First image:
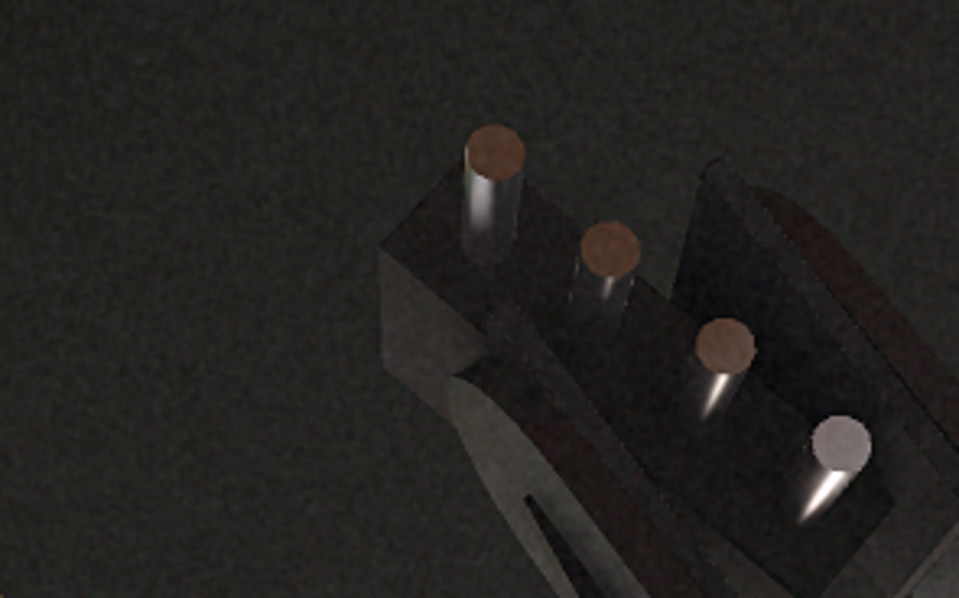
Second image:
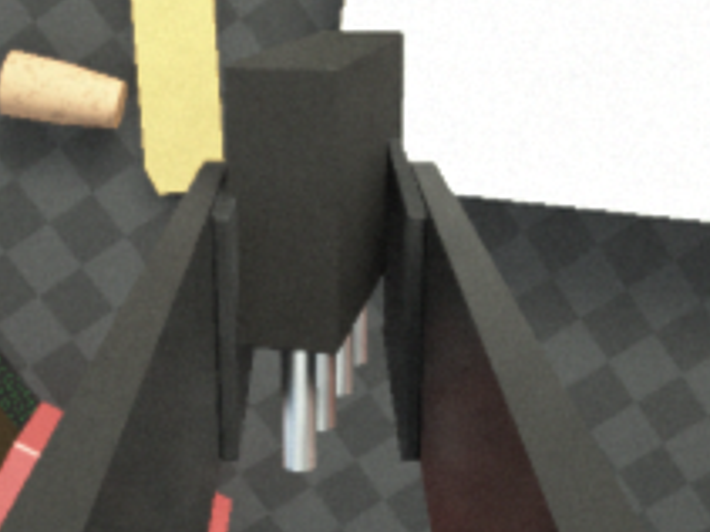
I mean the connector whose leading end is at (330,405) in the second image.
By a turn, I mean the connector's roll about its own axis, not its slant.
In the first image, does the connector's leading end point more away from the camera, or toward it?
Toward
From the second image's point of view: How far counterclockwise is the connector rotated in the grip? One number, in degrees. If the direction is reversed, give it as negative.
-14
